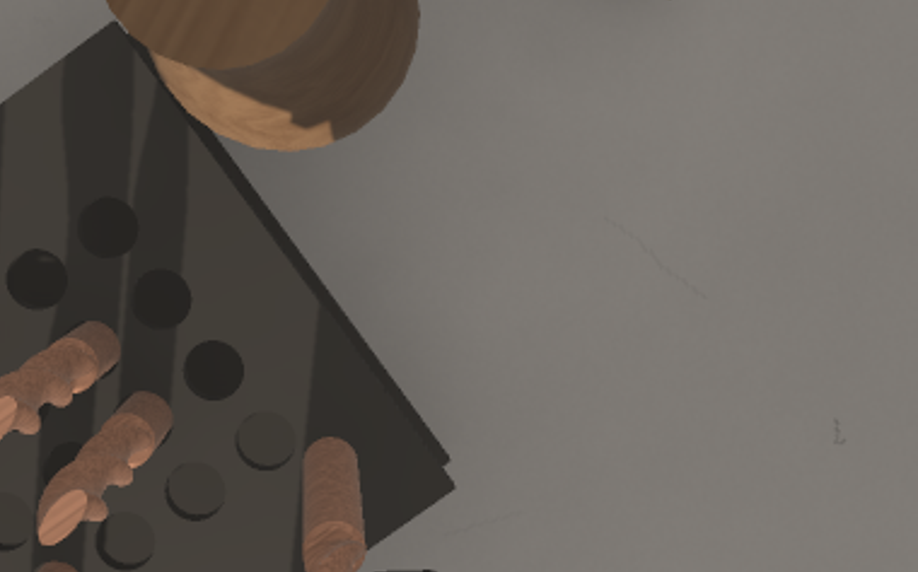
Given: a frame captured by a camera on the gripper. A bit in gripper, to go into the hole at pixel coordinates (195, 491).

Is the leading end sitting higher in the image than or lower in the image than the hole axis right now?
Higher

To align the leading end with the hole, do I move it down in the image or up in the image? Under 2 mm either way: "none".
Down

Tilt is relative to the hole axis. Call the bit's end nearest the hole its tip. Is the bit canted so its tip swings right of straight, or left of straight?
Left

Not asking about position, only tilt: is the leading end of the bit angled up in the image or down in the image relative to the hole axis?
Up

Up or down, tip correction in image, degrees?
Down 7°
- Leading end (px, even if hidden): (330, 461)
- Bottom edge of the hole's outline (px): (195, 521)
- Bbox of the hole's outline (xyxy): [164, 461, 225, 521]
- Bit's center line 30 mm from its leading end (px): (334, 558)
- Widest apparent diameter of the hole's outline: 61 px
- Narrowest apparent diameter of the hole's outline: 59 px
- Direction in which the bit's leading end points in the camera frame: [-0.04, -0.22, 0.97]
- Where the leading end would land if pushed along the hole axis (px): (331, 452)
